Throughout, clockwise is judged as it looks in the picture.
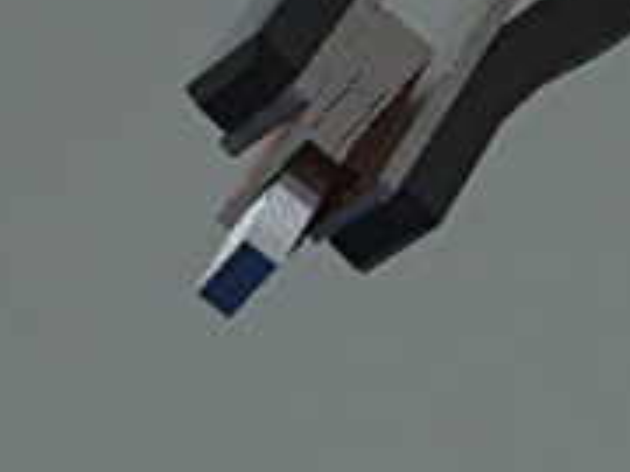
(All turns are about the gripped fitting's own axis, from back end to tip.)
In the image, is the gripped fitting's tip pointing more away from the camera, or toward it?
toward

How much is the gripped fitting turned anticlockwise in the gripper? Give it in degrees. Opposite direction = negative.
9

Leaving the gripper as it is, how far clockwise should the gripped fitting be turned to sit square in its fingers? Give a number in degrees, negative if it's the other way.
9
